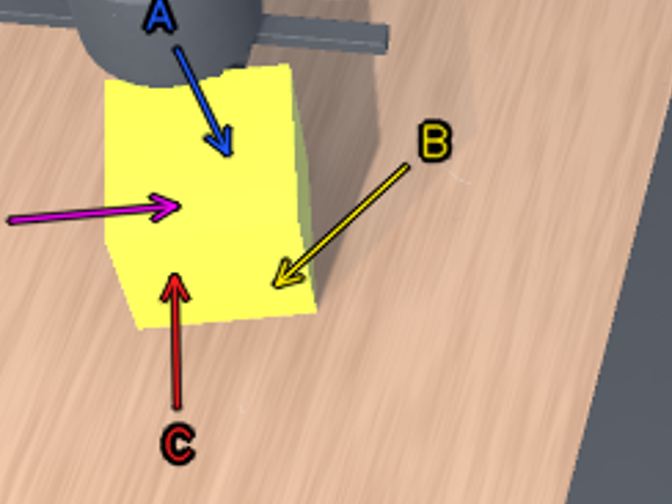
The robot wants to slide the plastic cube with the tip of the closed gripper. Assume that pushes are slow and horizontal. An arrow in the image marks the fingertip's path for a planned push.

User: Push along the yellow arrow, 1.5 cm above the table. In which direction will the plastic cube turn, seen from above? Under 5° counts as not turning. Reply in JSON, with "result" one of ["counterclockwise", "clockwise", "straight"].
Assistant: {"result": "clockwise"}
